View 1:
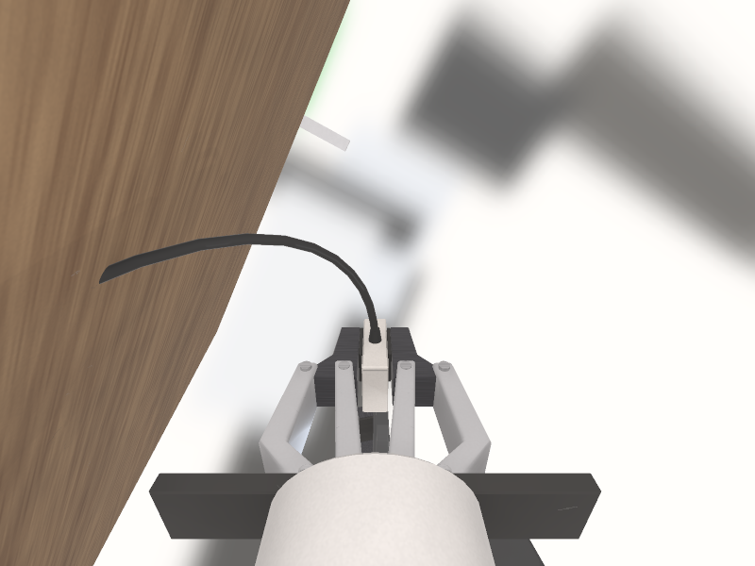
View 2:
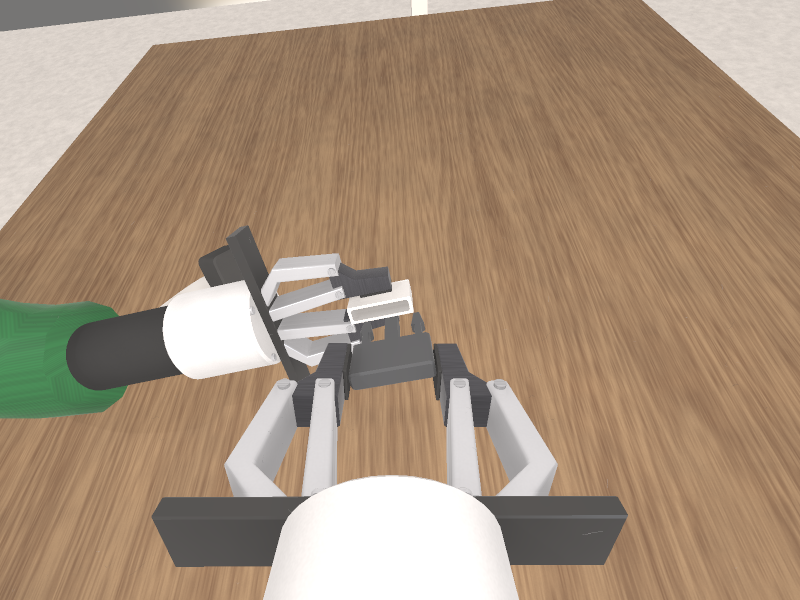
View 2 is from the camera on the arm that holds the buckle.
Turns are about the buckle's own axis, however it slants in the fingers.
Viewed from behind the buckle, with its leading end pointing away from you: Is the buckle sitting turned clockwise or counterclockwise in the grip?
Counterclockwise
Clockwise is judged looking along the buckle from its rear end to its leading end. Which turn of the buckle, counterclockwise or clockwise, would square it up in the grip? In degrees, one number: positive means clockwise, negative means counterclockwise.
12
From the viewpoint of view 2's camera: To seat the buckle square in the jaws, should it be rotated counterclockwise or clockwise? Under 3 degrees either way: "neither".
Clockwise
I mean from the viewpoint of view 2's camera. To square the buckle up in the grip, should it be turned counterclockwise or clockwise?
Clockwise
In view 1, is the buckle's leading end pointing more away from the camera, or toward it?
Toward
